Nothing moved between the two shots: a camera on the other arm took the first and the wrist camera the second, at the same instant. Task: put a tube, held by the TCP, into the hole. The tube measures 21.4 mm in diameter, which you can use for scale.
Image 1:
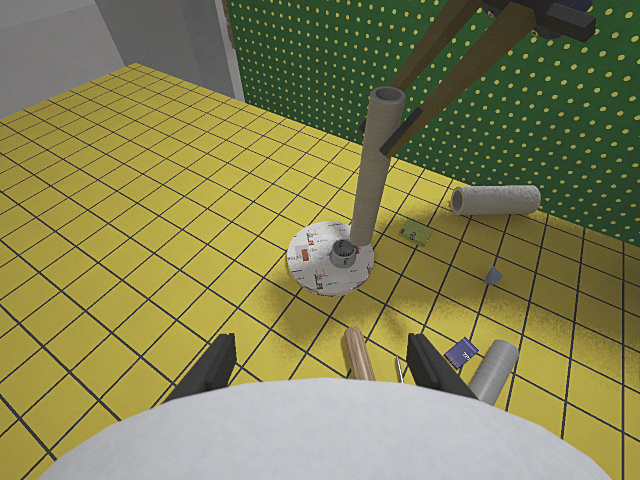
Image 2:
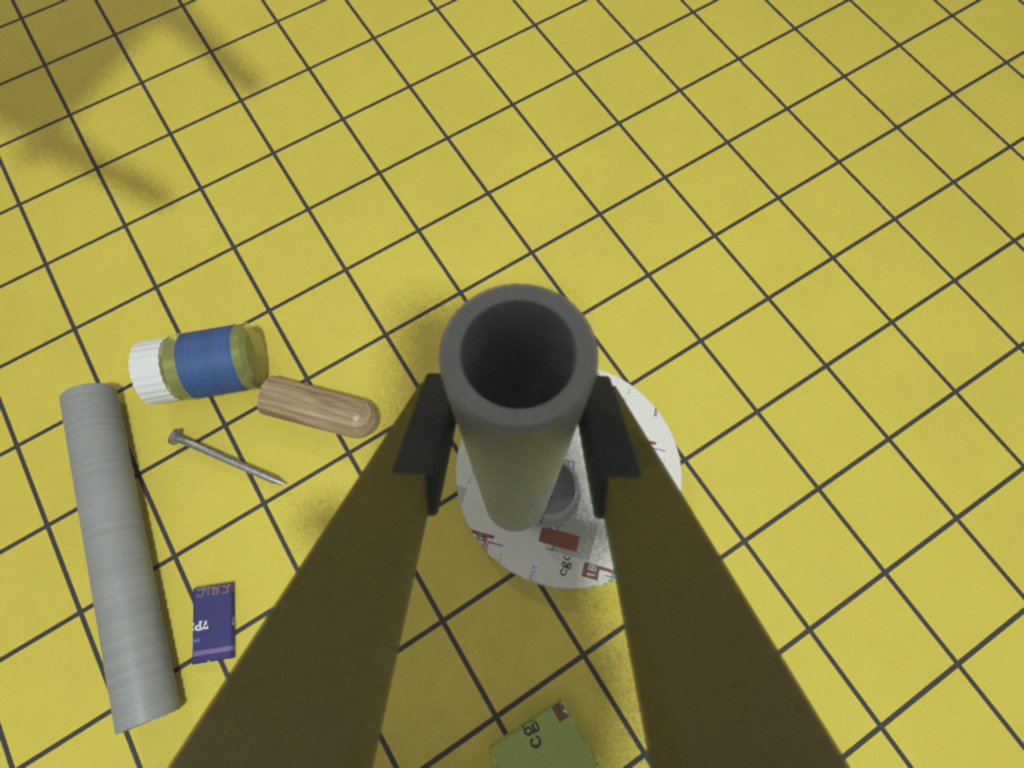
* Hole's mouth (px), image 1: [343, 248]
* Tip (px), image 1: [360, 237]
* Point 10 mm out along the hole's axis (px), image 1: [344, 242]
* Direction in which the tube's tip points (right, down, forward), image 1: [-0.01, 0.61, 0.79]
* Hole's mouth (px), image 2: [547, 486]
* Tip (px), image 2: [515, 500]
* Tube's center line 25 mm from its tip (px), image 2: [516, 488]
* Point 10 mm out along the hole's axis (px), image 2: [548, 482]
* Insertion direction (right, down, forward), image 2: [0.00, 0.32, 0.95]
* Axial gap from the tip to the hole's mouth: 27 mm
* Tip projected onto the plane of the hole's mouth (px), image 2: [515, 510]
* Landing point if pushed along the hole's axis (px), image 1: [357, 254]
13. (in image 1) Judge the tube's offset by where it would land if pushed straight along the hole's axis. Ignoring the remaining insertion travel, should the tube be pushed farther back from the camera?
Yes.
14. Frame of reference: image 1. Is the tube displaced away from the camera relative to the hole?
No
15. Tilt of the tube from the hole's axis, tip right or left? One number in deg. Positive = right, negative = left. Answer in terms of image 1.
0
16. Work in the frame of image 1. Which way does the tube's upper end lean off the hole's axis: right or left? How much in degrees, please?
0°
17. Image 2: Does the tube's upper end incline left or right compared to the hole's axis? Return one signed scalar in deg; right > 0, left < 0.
0
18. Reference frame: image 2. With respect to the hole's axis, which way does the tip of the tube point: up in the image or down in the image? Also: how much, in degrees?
0°
